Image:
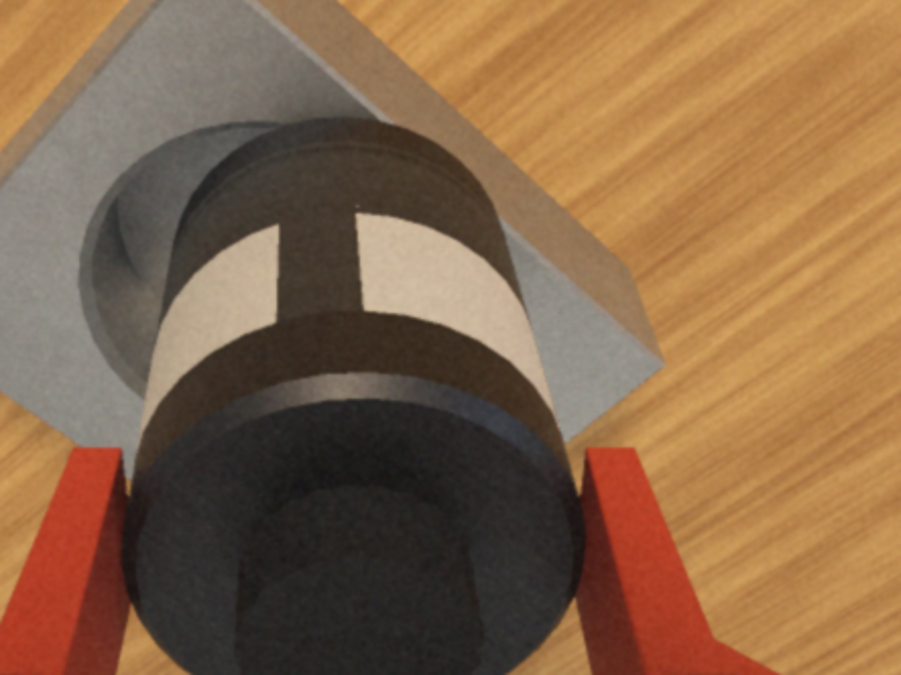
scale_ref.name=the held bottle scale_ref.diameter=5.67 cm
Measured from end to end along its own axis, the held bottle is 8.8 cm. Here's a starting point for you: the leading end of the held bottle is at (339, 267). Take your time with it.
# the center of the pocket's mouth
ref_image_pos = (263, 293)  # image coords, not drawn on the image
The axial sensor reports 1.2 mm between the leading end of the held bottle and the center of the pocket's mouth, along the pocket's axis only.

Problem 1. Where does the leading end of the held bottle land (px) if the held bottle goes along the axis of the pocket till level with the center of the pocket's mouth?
(339, 264)

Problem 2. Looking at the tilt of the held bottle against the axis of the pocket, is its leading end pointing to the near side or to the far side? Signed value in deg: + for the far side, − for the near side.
-1

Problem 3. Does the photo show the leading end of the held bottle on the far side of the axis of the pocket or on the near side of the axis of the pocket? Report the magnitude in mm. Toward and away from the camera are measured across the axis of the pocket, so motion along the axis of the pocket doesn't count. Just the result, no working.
7.0 mm to the near side

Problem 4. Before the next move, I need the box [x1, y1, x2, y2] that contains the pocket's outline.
[90, 133, 434, 433]

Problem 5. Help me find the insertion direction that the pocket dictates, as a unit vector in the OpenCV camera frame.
[0.00, -0.52, 0.85]

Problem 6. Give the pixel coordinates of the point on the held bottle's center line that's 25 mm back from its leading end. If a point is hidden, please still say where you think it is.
(343, 347)

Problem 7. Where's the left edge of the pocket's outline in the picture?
(90, 281)

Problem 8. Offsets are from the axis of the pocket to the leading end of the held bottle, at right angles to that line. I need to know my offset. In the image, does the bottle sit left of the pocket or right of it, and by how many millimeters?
Right of it, 12.6 mm

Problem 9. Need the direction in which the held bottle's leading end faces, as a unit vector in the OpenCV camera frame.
[-0.04, -0.54, 0.84]
